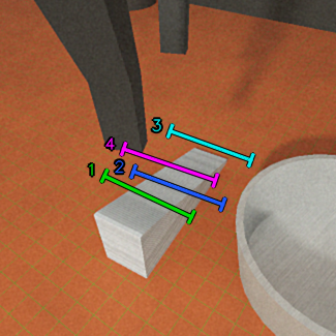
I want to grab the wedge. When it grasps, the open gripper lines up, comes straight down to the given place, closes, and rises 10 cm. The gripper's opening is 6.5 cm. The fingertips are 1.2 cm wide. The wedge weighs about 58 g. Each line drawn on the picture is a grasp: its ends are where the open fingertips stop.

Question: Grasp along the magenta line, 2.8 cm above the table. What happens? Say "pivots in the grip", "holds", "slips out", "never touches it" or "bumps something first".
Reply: never touches it
